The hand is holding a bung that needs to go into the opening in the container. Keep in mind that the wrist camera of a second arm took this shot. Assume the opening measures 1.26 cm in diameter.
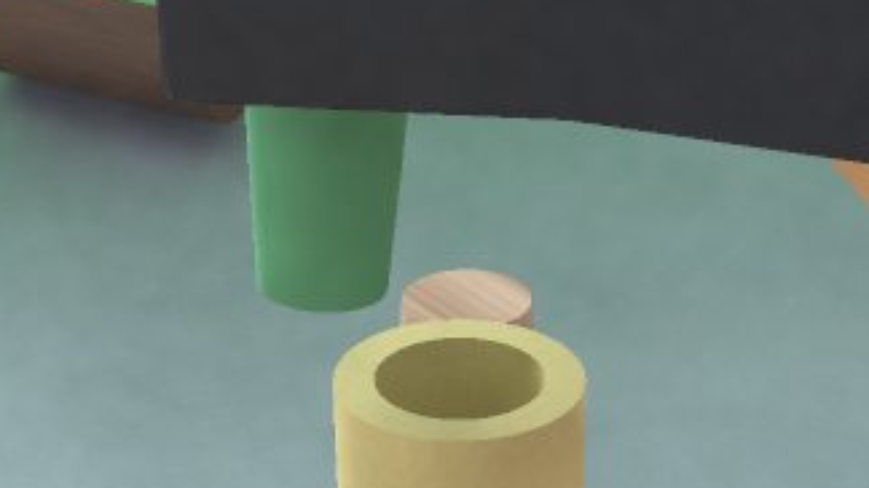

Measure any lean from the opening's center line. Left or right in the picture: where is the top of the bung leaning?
Right

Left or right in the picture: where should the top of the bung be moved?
Left

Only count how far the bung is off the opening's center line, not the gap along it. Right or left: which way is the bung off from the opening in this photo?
It's off to the left.

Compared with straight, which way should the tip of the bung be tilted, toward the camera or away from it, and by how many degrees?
Away from the camera, 2°

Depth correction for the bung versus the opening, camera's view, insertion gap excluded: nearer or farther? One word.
nearer

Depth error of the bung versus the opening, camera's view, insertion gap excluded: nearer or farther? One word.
farther

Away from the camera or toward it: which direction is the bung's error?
Away from the camera.
